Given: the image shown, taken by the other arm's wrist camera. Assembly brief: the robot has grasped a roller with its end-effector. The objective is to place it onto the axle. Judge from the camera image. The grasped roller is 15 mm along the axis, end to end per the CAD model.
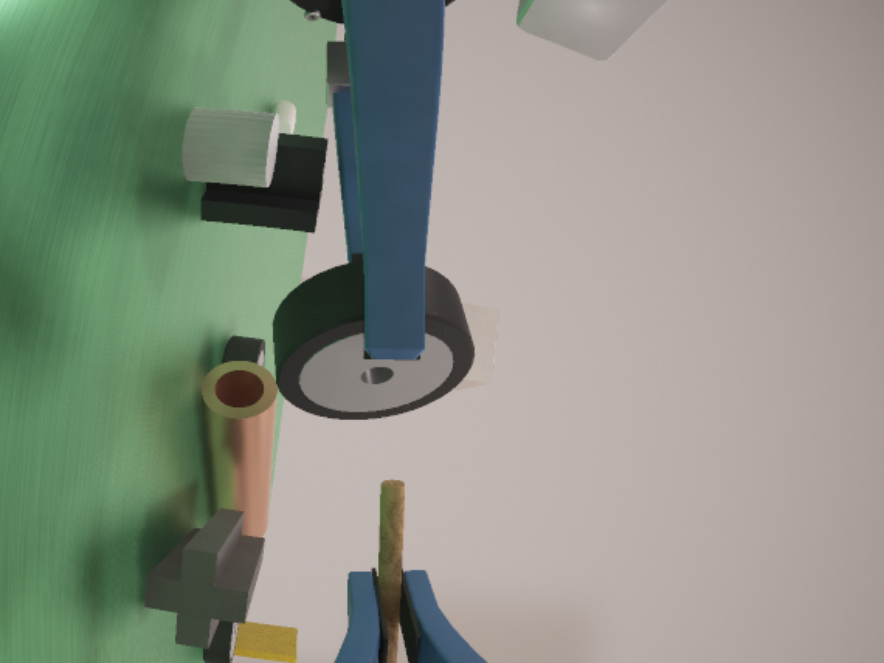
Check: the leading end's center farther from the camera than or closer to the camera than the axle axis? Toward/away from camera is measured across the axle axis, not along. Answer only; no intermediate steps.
Farther
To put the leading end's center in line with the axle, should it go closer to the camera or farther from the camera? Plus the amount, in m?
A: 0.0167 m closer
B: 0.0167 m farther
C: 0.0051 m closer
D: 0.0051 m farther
C
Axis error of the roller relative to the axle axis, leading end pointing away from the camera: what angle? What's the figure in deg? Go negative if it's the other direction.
-32
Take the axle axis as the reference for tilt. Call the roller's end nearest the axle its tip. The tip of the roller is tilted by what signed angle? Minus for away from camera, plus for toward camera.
+32°
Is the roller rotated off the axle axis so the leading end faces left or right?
Right
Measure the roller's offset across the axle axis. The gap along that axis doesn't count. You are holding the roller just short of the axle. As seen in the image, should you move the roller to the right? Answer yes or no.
Yes
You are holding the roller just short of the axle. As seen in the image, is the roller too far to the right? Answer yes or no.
No
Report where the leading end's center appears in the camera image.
(377, 375)
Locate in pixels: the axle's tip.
(392, 481)
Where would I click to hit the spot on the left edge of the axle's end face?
(383, 481)
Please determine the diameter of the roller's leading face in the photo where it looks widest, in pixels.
200
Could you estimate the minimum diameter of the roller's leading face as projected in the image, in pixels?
103
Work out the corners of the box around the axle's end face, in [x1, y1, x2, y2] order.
[383, 479, 402, 483]
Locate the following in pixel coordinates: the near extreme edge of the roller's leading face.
(363, 317)
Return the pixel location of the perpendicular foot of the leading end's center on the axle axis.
(394, 376)
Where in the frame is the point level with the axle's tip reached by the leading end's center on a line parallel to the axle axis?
(375, 476)
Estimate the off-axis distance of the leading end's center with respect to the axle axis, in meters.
0.0065
